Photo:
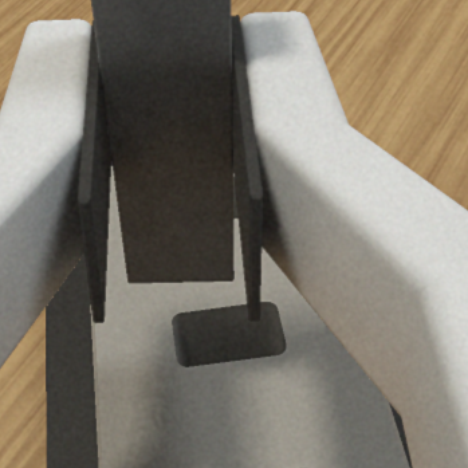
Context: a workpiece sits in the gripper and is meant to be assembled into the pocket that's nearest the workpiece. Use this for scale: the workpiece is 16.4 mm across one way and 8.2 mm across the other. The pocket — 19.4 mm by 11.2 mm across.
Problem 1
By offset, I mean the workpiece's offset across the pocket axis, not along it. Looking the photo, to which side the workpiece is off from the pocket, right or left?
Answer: Left
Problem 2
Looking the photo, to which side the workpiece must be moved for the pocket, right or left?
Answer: Right
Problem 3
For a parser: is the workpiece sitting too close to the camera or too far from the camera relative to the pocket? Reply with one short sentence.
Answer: It is too close to the camera.
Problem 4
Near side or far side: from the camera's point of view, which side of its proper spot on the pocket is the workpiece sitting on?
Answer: Near side
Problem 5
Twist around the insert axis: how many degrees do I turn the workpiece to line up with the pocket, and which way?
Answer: 5°, counterclockwise
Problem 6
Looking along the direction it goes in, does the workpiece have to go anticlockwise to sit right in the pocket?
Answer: Yes
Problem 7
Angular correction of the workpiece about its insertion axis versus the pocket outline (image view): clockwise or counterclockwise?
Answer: counterclockwise
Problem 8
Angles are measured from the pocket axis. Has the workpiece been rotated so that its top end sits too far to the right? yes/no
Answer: yes
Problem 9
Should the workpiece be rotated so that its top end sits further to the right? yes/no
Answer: no
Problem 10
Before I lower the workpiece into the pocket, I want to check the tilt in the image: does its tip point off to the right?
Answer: No
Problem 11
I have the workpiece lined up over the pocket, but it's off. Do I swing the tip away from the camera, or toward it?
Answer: Toward the camera.
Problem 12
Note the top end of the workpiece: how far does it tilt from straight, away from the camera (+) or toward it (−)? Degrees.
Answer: -5°
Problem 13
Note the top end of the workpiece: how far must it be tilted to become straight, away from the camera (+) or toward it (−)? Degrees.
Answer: 5°
